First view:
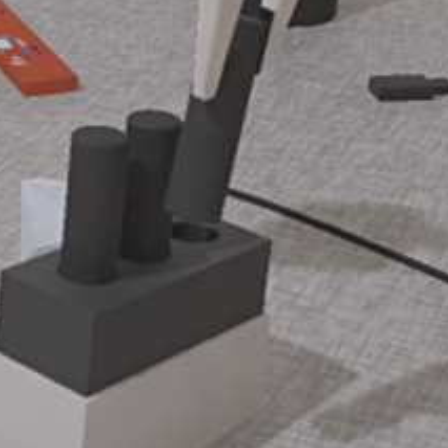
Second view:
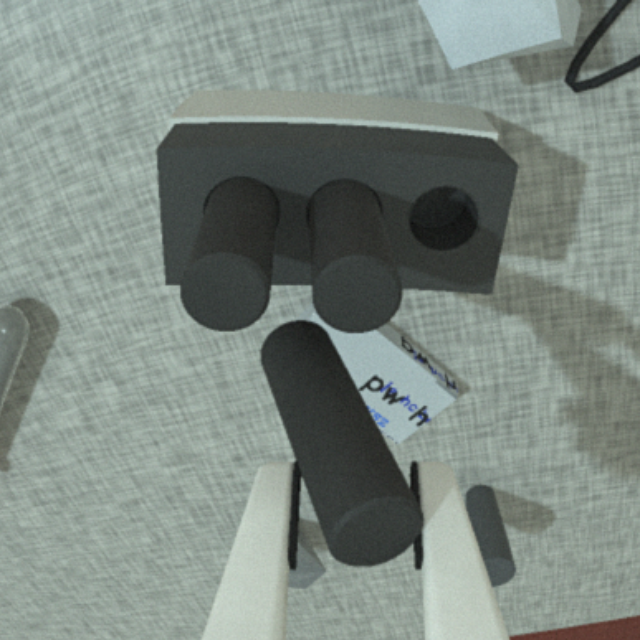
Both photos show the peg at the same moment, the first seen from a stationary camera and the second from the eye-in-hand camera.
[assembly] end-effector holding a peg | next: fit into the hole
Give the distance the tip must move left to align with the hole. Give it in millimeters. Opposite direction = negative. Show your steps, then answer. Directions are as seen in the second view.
Tip at [295, 350], hole at [444, 220]
Gap along the axis ≈ 23.3 mm
Pushed straight in, it lands at [295, 302]
Its miss has a component of 163.5 px left
Scale that way ≈ 3.91 px/mm
Offset = 163.5 / 3.91 = 41.8 mm
Answer: -41.8
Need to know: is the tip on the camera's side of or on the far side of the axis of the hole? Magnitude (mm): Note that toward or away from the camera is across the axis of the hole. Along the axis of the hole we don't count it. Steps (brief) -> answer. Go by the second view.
The second view: tip at [295, 350], hole at [444, 220]
The first view: tip at [191, 216], hole at [191, 231]
Let g be the gap along the axis, d the offset away from the second view's camera, and s the offset to the right in the second view
s ≈ -41.8 mm
In the second view it looks 11.6 mm out along the axis: 0.41 g + 0.87 d + 0.27 s = 11.6
In the first view it looks 4.3 mm out along the axis: 0.92 g - 0.14 d + 0.36 s = 4.3
Solving: g = 23.4 mm, d = 15.3 mm
Answer: far side, 15.3 mm
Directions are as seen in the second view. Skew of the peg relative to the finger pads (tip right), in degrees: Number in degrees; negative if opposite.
-17
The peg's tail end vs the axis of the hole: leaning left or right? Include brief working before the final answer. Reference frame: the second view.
Tip at [295, 350]
50 mm back along its center line: [359, 494]
If it were straight, that would be at [296, 503]
The difference has a component of 61.9 px right
At about 5.52 px/mm, that's 61.9 / 5.52 = 11.2 mm
Its tail end leans asin(11.2 / 50) = 13° that way, so its tip points left
Answer: right
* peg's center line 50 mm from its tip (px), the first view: [230, 51]
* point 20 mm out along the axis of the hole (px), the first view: [198, 173]
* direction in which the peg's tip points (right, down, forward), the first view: [-0.22, 0.97, 0.06]
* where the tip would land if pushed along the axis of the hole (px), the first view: [183, 288]
